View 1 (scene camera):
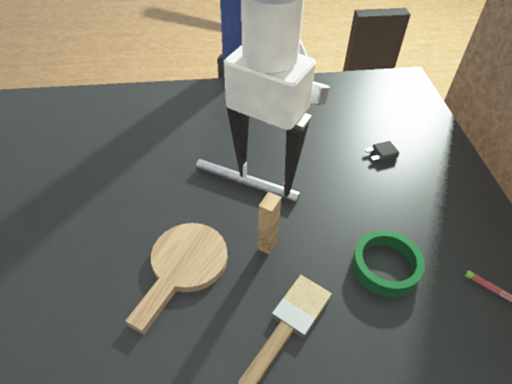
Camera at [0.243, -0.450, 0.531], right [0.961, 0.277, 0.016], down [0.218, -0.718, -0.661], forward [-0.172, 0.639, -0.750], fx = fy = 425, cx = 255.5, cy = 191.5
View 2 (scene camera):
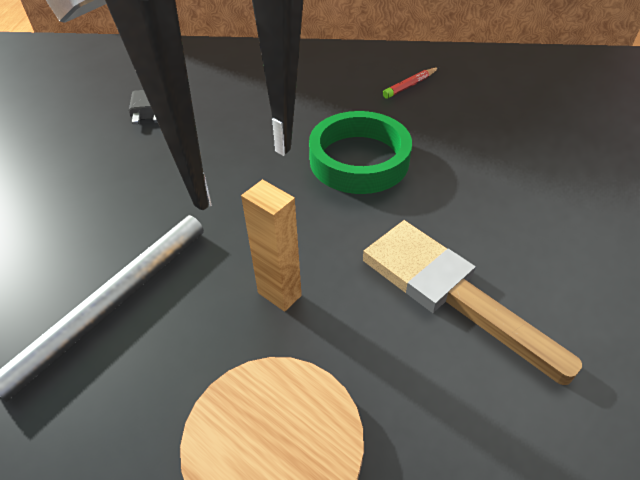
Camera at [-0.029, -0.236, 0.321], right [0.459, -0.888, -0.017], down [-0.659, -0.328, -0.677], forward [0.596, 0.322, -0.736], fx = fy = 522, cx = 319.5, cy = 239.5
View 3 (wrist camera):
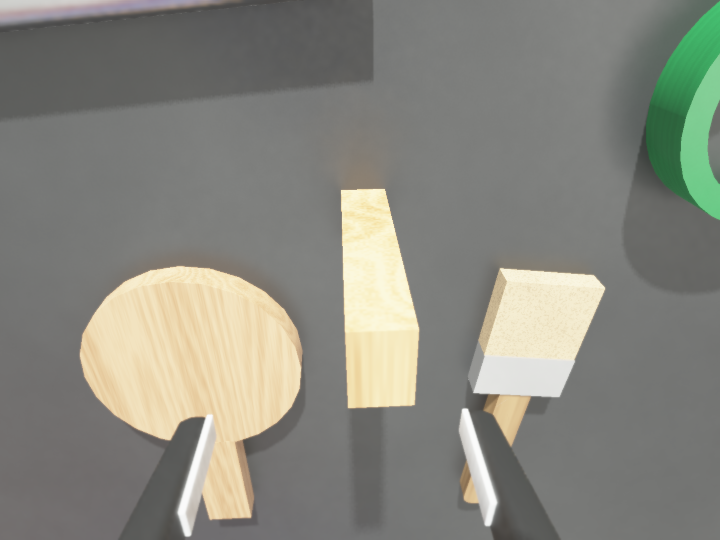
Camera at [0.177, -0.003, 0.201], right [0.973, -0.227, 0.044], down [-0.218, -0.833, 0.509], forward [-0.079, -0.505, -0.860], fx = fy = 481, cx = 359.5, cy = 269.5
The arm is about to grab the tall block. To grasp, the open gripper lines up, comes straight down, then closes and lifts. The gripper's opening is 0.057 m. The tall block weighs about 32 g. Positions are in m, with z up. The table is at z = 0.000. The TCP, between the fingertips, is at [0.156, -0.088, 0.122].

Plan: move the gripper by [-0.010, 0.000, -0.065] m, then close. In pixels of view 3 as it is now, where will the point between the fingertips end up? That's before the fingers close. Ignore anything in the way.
[309, 281]

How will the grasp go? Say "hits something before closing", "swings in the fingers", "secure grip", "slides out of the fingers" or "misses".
hits something before closing
